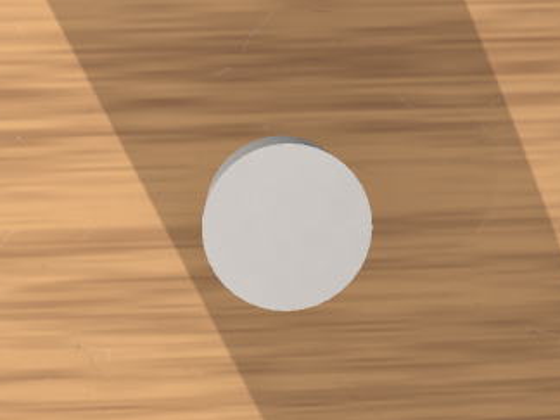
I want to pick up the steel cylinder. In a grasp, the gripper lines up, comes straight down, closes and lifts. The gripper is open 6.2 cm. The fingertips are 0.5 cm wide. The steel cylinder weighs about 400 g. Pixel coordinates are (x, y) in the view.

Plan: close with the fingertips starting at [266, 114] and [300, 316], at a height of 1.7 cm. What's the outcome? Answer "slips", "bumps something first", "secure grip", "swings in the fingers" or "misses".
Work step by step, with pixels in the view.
Way in: clear.
The fingers overlap it by 1.2 cm from their tips.
Width at the pads: 4.7 cm
Once gripped, the pads press on it head-on.
Weight: about 400 g
Center of mass: [283, 220], 0.0 cm horizontally from the middle of where it's gripped
The pads can hold that.
Answer: secure grip
